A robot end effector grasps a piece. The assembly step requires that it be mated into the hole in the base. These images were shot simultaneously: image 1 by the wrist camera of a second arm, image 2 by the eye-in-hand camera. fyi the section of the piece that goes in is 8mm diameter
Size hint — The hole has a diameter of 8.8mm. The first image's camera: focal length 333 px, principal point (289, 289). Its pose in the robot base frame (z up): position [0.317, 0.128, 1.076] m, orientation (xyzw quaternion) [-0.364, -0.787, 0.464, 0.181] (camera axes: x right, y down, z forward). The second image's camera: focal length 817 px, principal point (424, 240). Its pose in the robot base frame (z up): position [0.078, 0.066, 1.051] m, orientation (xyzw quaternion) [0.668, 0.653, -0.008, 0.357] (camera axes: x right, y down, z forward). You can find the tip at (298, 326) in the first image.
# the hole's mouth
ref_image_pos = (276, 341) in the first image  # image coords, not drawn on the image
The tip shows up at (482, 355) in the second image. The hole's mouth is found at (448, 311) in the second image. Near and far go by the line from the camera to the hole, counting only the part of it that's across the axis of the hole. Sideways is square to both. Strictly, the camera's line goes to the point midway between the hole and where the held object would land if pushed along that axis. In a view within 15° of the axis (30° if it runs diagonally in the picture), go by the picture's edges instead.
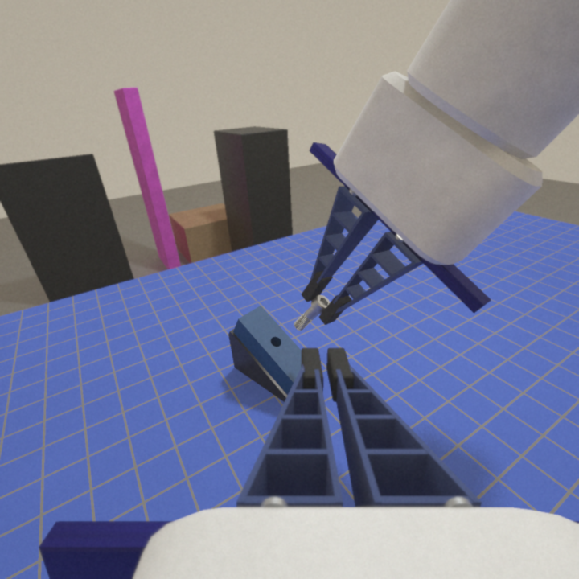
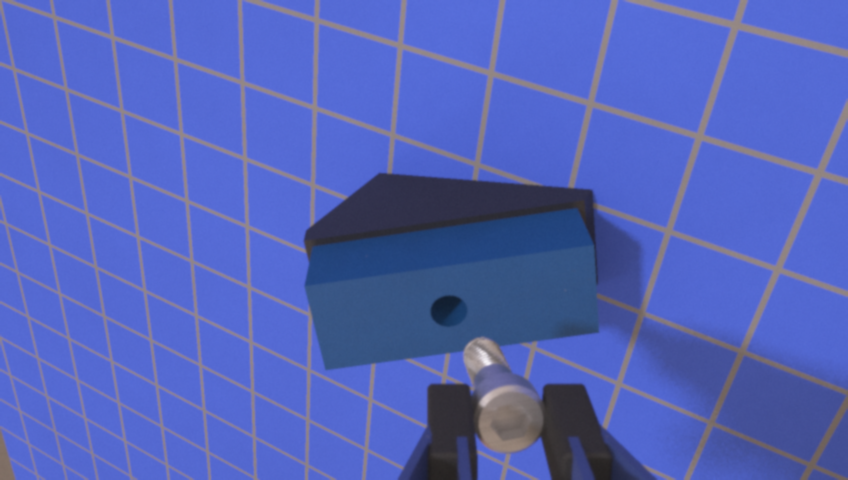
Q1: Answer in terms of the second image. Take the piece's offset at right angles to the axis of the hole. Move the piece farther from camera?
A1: Yes
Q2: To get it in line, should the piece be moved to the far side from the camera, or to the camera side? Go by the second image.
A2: To the far side from the camera, 5.7 mm.
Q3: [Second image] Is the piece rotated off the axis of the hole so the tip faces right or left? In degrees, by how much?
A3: left, 5°
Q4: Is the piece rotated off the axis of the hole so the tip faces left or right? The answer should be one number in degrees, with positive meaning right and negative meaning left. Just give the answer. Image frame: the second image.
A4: -5
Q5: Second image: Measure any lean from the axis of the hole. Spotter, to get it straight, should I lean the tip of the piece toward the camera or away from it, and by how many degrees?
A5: Toward the camera, 14°
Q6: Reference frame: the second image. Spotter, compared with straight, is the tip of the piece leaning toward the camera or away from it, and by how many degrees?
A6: Away from the camera, 14°
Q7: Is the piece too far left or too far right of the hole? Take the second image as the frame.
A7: right
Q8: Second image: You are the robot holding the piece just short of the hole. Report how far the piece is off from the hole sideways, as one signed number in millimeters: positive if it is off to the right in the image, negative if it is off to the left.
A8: +6.0 mm
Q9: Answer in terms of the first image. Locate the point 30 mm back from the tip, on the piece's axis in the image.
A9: (323, 302)
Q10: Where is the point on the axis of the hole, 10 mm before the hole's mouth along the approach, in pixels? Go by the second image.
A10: (451, 335)
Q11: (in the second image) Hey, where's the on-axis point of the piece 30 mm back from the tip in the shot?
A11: (510, 419)
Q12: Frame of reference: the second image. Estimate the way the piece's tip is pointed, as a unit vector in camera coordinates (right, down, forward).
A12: [-0.09, -0.22, 0.97]
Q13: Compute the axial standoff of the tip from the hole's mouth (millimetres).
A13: 26.9 mm
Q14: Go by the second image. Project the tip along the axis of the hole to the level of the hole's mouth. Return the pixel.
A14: (471, 287)
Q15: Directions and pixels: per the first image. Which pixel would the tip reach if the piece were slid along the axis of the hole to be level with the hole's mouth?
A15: (286, 344)
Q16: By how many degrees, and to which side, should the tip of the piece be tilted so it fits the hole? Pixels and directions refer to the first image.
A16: 9° to the right
